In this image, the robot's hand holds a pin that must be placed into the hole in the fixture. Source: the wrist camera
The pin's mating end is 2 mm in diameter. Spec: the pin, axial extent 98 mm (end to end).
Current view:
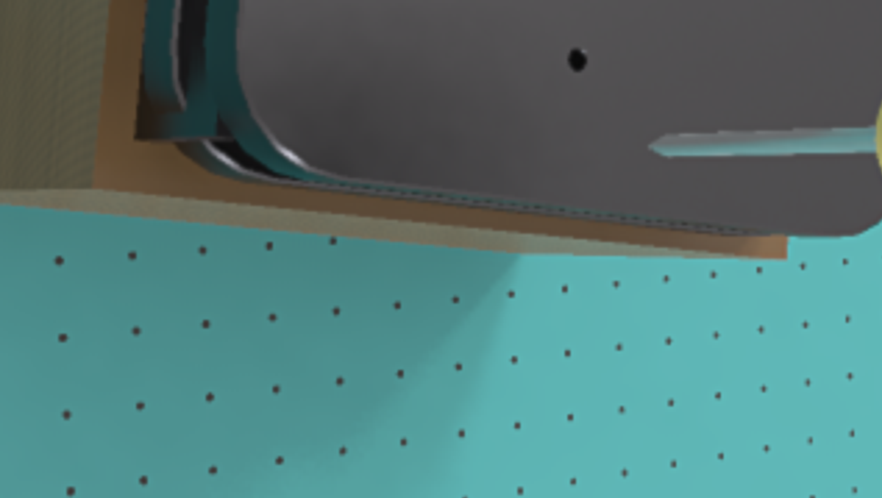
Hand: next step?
Swing the pin's tail end 4° farther from the camera, pivoting on its tip. Shift the pin 9.2 mm up in the image and 17.0 mm farther from the camera. Then guide it straight in.
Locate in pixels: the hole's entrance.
[578, 60]
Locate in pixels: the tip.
[649, 146]
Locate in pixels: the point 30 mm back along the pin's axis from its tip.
[855, 140]
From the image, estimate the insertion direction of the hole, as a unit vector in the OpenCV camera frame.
[-0.67, 0.01, 0.74]
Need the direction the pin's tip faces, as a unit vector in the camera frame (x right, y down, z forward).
[-0.63, 0.00, 0.78]
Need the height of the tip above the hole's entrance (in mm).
33.3 mm
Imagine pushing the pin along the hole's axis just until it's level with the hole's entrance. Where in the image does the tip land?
[454, 153]
